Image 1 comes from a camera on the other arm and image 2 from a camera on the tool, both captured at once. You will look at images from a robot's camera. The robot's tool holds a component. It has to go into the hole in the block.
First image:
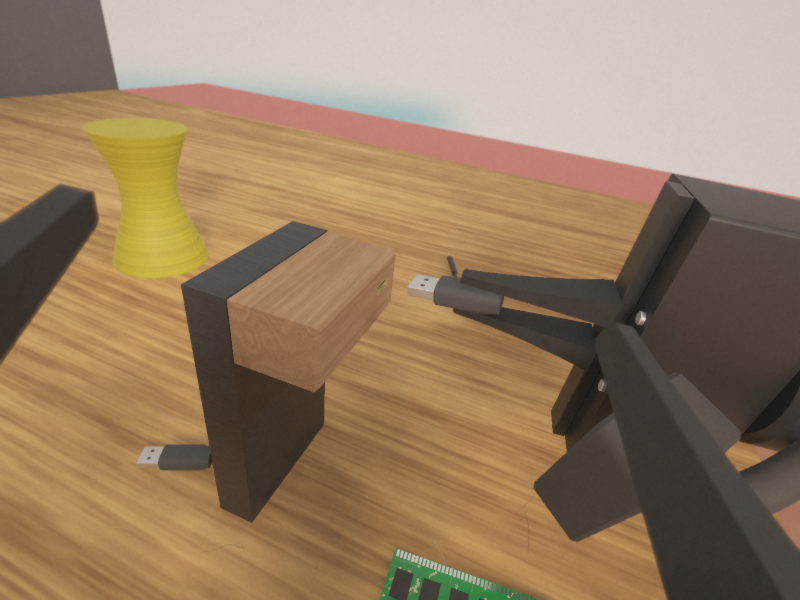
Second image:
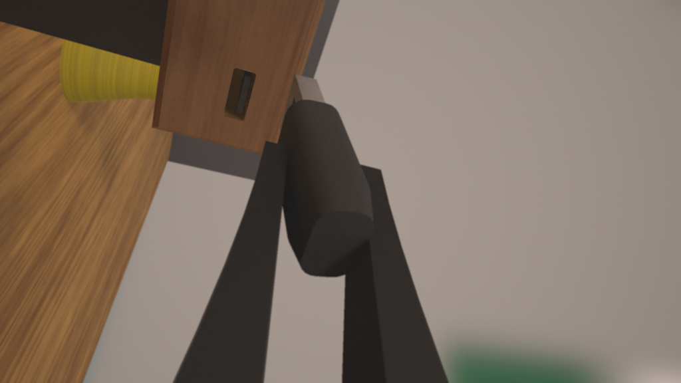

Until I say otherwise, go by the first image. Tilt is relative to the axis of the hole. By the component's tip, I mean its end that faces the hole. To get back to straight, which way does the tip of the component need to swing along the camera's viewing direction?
Toward the camera
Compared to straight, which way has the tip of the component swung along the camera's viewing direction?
Away from the camera
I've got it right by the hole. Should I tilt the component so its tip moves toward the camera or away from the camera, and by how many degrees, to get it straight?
Tip toward the camera, 3°
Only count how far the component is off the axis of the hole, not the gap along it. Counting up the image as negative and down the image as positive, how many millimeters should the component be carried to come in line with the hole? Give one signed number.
+4.2 mm
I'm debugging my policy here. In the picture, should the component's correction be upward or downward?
Downward
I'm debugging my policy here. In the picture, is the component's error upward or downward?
Upward
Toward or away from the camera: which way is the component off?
Toward the camera
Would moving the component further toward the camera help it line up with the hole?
No
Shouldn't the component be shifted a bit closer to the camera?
No
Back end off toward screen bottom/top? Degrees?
Toward screen top, 5°
